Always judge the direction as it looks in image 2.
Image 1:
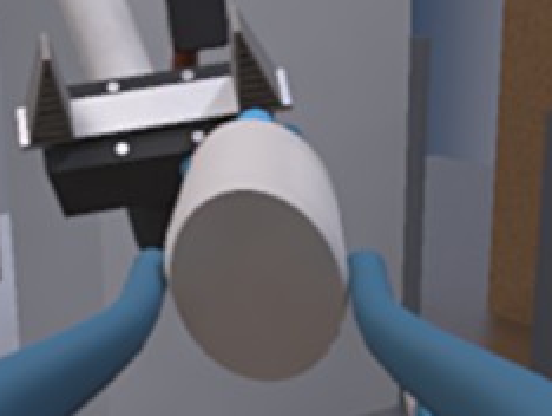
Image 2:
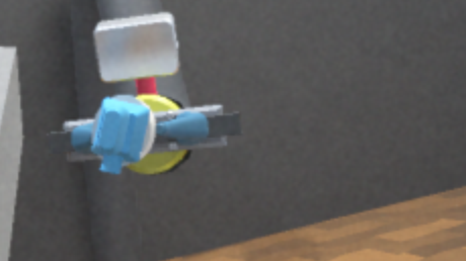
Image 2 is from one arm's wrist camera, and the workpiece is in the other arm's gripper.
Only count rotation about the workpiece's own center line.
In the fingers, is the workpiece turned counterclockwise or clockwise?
Clockwise
